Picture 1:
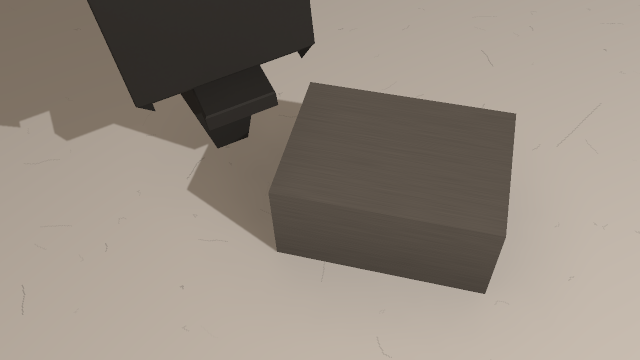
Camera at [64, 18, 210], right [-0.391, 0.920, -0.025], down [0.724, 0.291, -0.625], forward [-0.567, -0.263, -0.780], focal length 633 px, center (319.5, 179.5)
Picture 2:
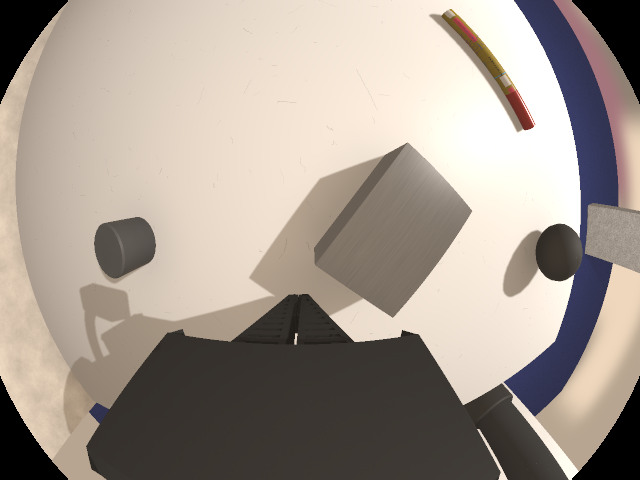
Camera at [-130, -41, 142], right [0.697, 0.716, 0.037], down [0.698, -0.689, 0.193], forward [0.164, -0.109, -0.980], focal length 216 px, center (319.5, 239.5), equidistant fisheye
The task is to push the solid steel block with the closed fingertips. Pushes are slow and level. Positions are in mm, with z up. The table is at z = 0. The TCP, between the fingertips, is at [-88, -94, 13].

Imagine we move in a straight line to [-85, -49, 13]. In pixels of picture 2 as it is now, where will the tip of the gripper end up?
[351, 259]

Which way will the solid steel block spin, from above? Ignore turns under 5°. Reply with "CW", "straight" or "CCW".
straight
